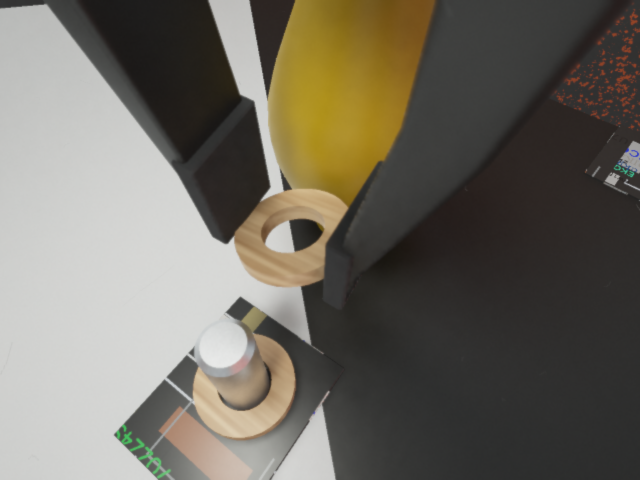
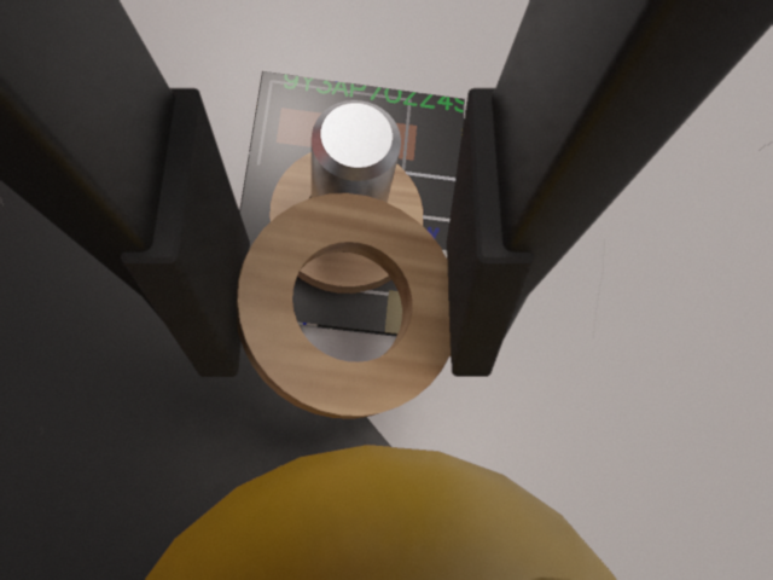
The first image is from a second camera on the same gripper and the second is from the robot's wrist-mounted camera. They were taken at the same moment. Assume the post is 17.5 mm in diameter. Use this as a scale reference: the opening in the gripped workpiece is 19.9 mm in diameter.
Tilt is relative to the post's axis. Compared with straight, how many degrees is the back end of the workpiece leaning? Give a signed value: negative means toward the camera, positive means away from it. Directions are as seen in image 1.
+10°

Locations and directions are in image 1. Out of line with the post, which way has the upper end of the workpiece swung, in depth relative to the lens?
Away from the lens

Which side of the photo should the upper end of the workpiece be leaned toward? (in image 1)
The right.

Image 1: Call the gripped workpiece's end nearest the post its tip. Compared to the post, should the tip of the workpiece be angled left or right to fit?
Left.

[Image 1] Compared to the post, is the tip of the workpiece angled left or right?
Right.

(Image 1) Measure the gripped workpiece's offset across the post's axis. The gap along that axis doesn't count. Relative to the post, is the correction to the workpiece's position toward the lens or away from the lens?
Toward the lens

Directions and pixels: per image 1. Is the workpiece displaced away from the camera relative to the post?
Yes

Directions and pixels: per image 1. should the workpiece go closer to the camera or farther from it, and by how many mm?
closer to the camera, 23.4 mm

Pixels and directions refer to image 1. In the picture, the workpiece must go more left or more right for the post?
More left
